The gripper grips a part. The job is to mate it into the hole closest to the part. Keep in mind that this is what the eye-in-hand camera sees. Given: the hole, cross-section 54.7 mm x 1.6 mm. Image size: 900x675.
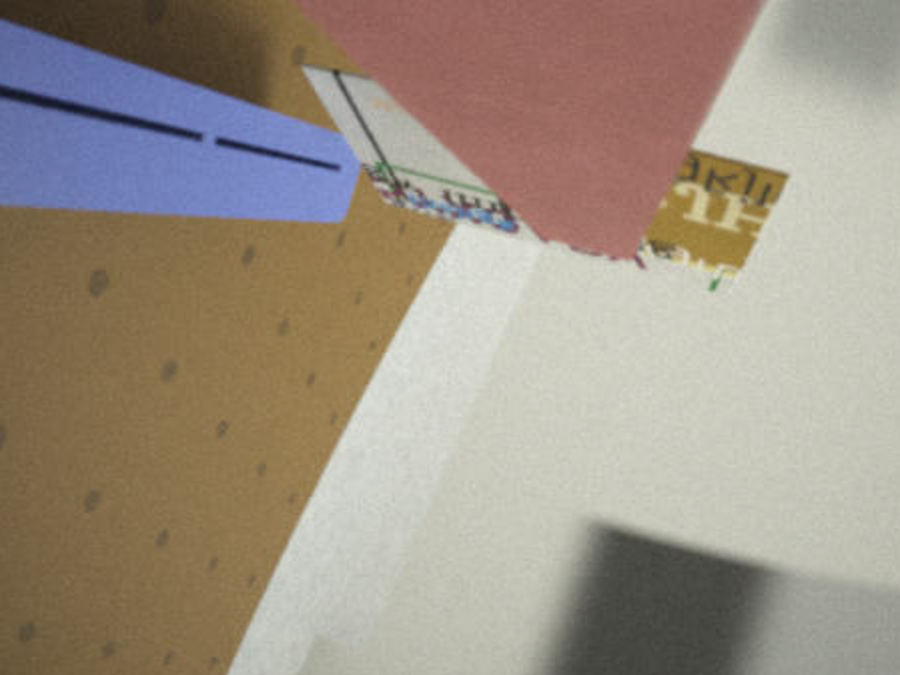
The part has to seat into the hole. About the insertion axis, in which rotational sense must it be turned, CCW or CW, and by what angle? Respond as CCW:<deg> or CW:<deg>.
CCW:24.0
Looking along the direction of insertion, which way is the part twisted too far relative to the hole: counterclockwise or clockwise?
clockwise
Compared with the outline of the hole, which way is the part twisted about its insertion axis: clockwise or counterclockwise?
It's twisted clockwise.
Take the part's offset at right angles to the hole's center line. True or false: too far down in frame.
False
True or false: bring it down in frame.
True
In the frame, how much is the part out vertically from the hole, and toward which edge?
7.1 mm, toward the top edge
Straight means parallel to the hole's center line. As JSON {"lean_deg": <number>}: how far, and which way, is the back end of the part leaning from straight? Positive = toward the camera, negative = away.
{"lean_deg": 3.5}
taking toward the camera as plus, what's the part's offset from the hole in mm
+2.3 mm
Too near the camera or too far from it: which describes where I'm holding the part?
Too near the camera.
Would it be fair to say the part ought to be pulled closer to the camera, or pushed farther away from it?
pushed
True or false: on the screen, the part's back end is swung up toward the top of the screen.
True
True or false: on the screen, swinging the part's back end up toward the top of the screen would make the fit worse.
True
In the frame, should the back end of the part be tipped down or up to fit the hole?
down
